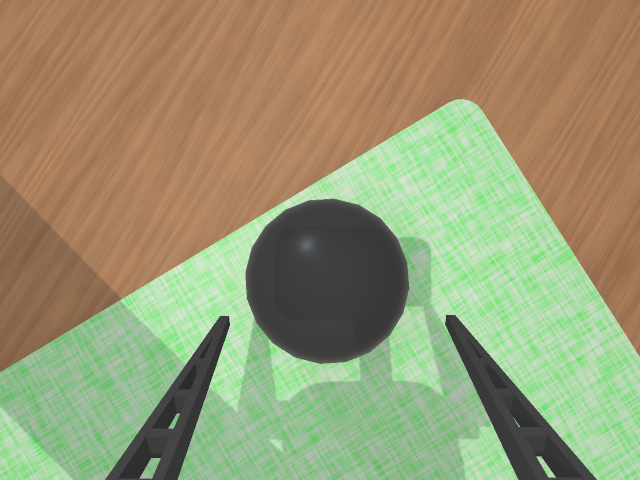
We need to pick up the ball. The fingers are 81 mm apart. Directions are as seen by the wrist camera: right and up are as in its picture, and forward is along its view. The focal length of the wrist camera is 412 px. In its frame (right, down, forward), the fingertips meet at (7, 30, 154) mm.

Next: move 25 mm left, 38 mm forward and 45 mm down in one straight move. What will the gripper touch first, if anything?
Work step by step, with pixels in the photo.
Path of the gripper's tip: (337, 320) to (279, 401)
Height above the table: 62 mm to 21 mm
Nothing is in the way.
Answer: Nothing
